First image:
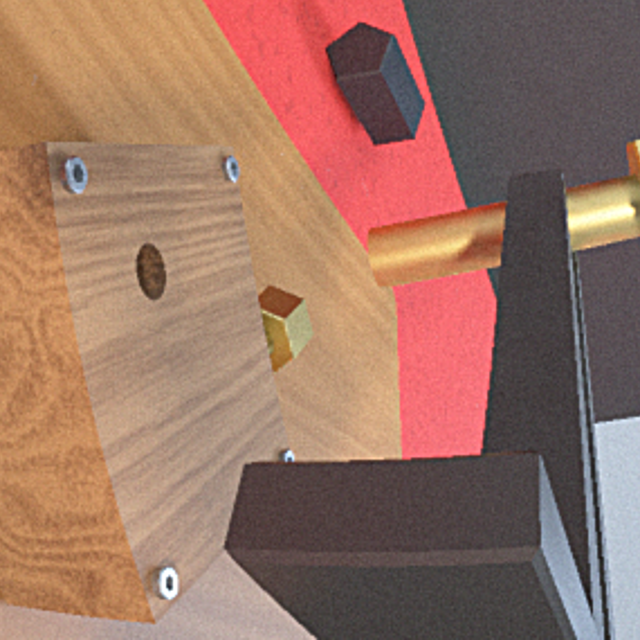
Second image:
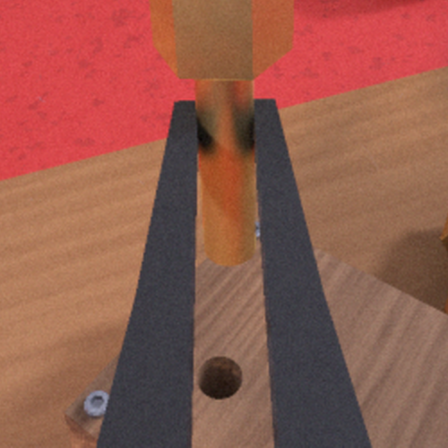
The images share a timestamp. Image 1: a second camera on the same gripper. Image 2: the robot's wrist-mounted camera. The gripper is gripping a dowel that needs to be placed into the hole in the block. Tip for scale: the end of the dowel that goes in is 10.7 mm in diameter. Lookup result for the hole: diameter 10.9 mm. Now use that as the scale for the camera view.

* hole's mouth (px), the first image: (151, 271)
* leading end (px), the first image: (376, 258)
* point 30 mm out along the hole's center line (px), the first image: (295, 254)
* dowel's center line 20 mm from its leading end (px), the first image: (488, 236)
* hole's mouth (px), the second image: (219, 377)
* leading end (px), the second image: (230, 246)
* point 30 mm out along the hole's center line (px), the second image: (215, 292)
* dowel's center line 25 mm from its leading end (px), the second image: (226, 148)
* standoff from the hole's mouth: 44 mm
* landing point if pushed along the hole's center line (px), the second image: (234, 376)
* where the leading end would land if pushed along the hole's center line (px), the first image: (159, 284)
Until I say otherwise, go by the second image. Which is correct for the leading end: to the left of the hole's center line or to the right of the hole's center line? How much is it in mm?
3 mm right
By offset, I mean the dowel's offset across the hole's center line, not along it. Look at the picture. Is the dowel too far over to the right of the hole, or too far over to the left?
right
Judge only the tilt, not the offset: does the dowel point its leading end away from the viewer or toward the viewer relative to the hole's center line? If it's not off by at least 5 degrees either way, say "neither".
neither
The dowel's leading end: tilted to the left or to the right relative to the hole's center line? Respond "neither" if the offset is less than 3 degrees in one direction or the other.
neither
